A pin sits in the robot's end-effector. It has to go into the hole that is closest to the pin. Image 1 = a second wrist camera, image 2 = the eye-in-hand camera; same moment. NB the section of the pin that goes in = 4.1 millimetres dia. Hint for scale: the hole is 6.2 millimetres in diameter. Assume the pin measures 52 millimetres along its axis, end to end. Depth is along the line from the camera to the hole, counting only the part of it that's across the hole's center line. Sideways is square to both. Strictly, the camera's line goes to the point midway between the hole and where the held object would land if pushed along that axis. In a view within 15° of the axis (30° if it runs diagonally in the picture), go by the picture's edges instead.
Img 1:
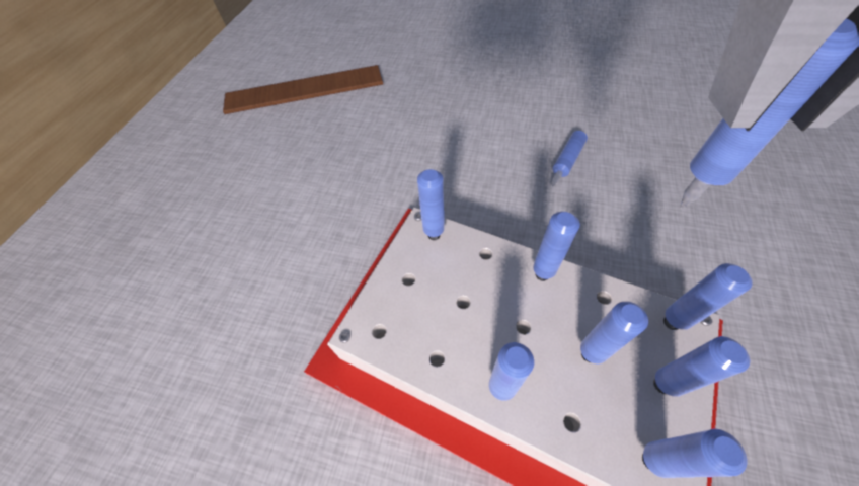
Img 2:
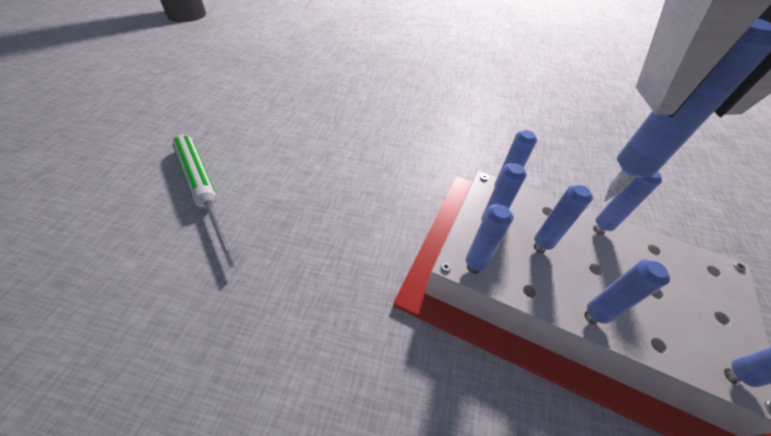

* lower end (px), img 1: (680,207)
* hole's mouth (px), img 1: (604,297)
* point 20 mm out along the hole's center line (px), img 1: (621,276)
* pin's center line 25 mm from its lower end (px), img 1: (735,142)
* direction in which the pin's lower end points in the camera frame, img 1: [0.05, 0.54, 0.84]
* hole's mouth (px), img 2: (530,291)
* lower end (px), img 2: (605,200)
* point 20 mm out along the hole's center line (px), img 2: (548,269)
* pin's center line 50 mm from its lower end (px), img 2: (746,35)
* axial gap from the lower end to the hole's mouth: 63 mm
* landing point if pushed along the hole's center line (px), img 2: (528,291)
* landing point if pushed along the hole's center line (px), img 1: (606,297)
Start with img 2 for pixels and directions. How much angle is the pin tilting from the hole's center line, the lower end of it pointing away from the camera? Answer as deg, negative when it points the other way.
0
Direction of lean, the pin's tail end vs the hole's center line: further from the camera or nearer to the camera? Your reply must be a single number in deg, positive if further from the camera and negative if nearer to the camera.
0
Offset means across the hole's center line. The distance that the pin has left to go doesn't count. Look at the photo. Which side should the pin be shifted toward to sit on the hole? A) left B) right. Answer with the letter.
B
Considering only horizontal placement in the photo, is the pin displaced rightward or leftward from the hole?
It's displaced leftward.
